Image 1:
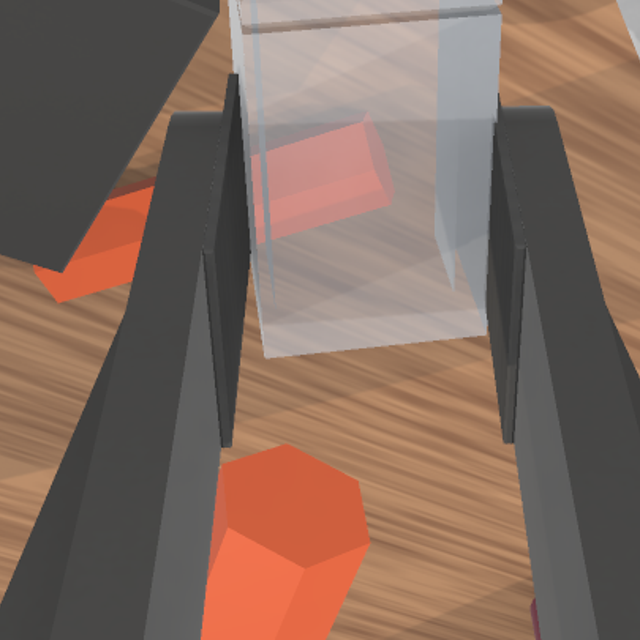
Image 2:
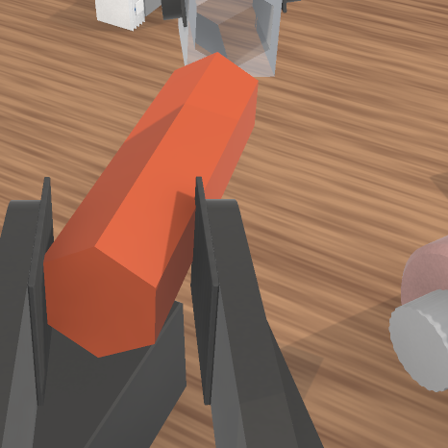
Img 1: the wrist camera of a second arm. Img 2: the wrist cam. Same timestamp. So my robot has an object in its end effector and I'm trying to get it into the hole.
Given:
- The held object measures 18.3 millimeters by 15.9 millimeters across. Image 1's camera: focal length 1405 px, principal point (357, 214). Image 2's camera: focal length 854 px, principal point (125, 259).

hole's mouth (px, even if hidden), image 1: (358, 272)
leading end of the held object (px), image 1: (295, 503)
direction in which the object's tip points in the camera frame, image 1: [0.30, -0.80, -0.52]
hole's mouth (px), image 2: (233, 28)
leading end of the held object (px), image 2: (214, 98)
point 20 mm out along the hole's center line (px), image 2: (244, 61)
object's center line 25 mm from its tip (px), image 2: (179, 159)
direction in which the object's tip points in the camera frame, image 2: [0.31, -0.55, 0.77]
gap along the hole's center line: 32 mm
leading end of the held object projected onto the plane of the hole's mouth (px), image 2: (201, 39)
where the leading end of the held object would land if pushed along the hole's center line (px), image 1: (282, 264)

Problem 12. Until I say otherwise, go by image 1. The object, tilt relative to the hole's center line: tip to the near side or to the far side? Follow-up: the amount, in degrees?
0°

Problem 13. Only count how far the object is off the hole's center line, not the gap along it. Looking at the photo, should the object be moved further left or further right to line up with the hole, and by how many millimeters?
Further right, 7 mm

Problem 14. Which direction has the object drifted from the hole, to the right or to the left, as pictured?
It has drifted to the left.

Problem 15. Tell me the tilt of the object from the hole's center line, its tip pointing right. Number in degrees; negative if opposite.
19

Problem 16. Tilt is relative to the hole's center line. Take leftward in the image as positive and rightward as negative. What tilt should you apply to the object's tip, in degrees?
19°
